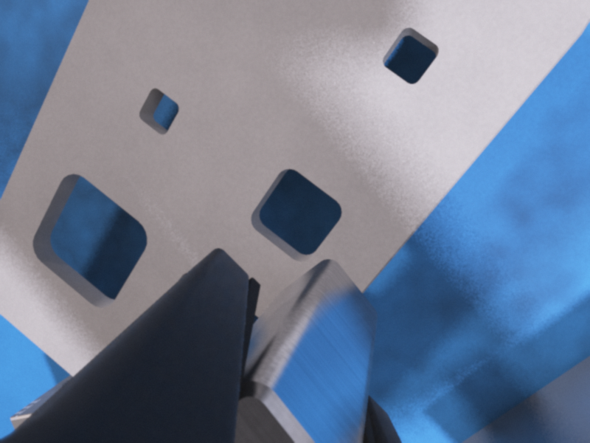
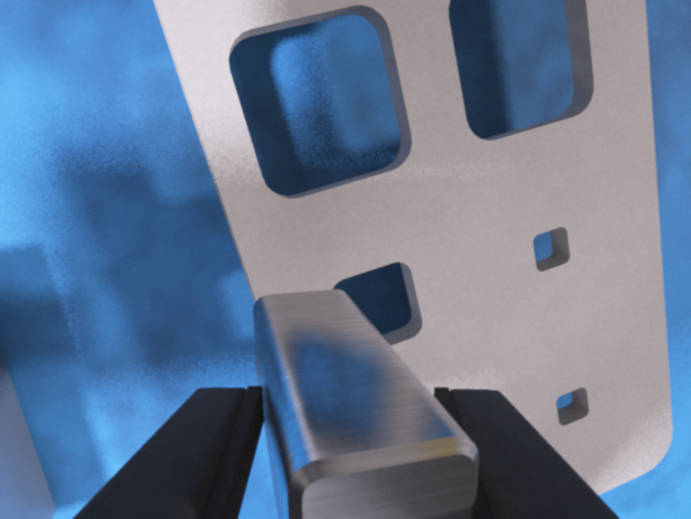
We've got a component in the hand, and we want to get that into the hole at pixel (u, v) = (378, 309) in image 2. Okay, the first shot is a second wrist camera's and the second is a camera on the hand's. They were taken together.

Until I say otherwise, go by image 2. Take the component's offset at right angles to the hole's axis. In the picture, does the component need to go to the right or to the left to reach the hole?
It needs to go to the right.
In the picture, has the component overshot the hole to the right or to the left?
It has overshot to the left.
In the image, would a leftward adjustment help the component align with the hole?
No
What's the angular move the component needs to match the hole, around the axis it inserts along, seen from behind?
14 degrees counterclockwise
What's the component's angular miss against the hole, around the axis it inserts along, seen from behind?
14 degrees clockwise
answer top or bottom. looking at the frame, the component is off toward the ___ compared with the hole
top
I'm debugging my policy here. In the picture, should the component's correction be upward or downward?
Downward
